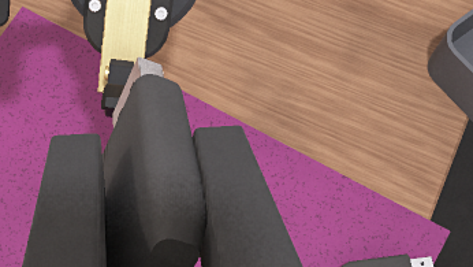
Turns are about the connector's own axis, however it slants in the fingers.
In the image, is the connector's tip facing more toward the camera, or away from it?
Away
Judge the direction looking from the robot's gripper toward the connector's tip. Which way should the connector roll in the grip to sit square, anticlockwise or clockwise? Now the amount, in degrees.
Anticlockwise, 24.8°
